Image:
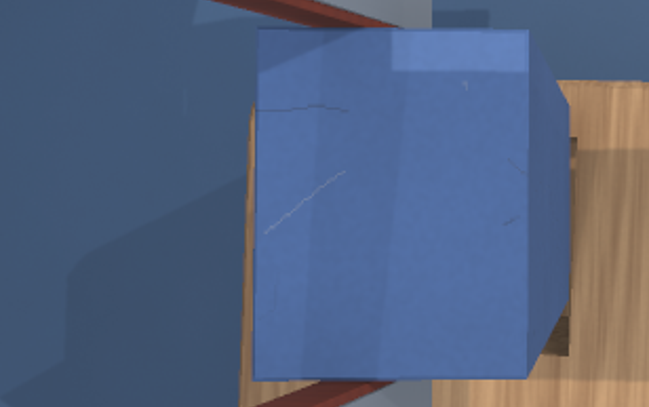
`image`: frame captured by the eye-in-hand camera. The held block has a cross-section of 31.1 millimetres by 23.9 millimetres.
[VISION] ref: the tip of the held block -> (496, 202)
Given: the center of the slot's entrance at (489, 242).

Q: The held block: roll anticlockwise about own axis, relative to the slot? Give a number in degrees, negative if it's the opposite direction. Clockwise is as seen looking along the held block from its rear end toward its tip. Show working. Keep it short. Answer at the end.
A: Across its tip, its midline runs from (495, 298) to (496, 106)
Matched to the slot, that would run from (491, 298) to (500, 106)
So it's rolled about 2° anticlockwise
Answer: +2

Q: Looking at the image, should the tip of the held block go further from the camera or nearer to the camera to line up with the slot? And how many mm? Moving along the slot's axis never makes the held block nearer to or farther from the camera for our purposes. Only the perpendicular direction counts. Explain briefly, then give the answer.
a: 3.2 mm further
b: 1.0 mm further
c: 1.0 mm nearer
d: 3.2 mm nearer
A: Tip at (496, 202), slot at (489, 242)
Gap along the axis ≈ 3.3 mm
Pushed straight in, it lands at (503, 201)
Its miss has a component of 18.4 px nearer to the camera
Scale that way ≈ 5.73 px/mm
Offset = 18.4 / 5.73 = 3.2 mm
Answer: a

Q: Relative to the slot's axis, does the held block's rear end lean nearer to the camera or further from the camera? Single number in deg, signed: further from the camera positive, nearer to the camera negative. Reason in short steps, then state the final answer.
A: If it were straight, the held block would be seen about 21° from end-on
It's seen about 7° from end-on
Its rear end leans 21 - 7 = 14° nearer to the camera, so its tip points further from the camera
Answer: -14

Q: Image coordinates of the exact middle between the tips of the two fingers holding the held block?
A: (414, 201)

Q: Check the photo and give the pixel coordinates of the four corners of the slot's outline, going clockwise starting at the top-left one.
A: (413, 131), (577, 136), (568, 356), (405, 344)

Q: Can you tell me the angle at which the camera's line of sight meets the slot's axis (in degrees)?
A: 21°

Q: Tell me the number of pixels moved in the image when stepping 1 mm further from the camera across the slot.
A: 5.7

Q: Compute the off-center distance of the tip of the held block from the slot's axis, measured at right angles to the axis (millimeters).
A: 7.2 mm
